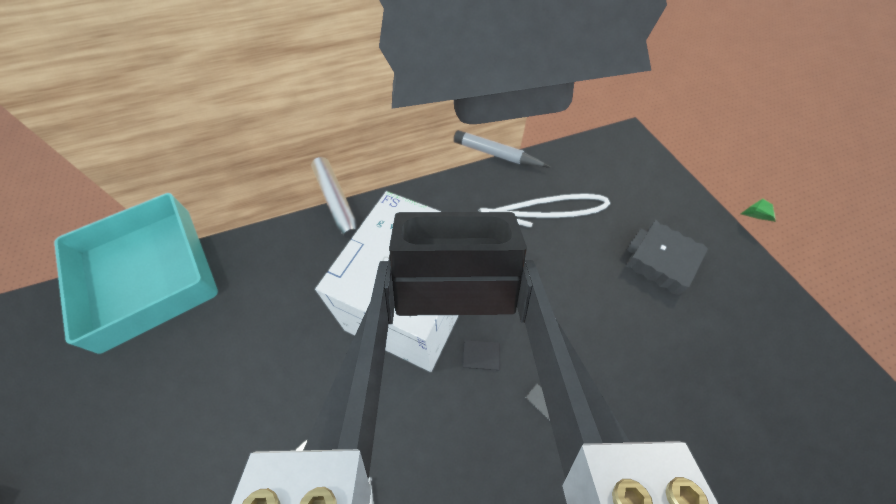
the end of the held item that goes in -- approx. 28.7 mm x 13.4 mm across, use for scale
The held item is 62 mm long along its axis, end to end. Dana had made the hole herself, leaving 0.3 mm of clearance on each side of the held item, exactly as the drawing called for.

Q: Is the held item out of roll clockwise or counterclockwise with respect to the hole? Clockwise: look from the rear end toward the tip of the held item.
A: counterclockwise
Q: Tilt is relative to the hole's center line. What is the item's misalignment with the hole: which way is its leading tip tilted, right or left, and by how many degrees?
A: Right, 6 degrees
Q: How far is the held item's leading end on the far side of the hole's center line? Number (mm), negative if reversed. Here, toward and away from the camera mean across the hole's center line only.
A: 14
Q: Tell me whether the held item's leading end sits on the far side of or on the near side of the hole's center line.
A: far side
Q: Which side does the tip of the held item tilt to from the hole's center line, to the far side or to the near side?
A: far side
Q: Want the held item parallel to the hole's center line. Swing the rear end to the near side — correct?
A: no
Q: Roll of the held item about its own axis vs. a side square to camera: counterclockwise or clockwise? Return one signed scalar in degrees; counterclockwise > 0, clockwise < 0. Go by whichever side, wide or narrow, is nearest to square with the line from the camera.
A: 14
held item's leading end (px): (511, 109)
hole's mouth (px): (456, 229)
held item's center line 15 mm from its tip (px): (512, 42)
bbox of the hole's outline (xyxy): [402, 216, 511, 244]
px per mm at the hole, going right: 3.7
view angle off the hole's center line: 58°
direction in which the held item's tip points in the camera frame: [0.11, 0.75, 0.65]
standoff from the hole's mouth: 28 mm
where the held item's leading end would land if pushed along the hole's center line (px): (500, 207)
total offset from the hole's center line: 18 mm
